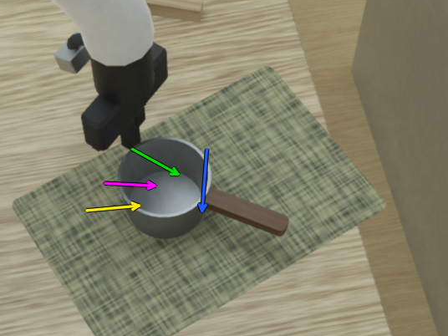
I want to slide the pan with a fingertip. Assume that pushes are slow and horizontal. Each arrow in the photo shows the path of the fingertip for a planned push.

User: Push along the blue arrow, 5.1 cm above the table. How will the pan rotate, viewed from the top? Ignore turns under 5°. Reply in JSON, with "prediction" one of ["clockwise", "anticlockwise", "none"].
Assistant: {"prediction": "clockwise"}
